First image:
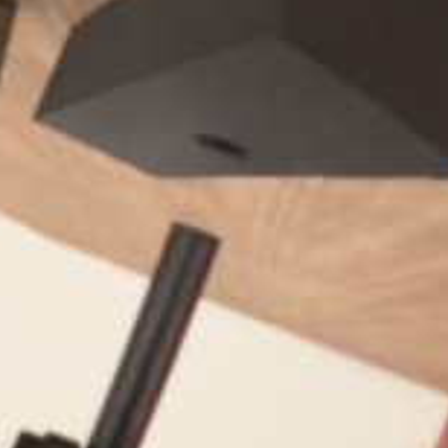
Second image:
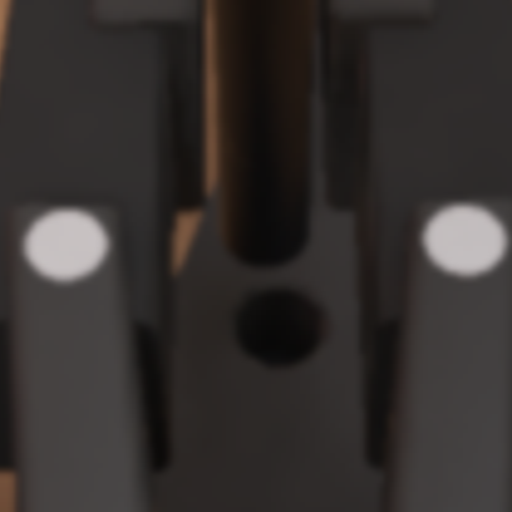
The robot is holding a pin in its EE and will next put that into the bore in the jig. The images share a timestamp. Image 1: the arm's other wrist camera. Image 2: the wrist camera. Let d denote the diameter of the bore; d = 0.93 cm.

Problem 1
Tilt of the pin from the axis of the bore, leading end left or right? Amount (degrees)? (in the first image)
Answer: left, 1°
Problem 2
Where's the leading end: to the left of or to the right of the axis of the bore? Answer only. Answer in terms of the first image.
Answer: right
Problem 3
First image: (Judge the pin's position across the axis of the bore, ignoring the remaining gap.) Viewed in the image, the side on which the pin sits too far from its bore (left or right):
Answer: Right
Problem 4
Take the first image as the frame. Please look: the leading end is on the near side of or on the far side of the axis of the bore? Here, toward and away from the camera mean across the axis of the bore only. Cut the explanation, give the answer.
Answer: far side
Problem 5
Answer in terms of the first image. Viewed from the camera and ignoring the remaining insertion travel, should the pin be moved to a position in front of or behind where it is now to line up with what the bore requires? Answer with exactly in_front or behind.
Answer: in_front
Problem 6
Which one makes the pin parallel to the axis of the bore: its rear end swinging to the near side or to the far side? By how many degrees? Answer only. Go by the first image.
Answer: near side, 1°
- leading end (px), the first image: (197, 230)
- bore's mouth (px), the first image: (221, 147)
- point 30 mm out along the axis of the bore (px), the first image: (153, 323)
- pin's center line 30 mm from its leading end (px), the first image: (130, 402)
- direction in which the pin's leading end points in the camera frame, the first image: [0.36, -0.93, 0.00]
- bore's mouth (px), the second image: (279, 324)
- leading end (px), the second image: (265, 230)
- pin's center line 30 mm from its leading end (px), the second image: (263, 38)
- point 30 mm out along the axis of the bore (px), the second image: (284, 162)
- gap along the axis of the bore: 13.6 mm
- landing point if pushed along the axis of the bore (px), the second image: (264, 299)
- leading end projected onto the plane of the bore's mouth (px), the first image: (225, 154)
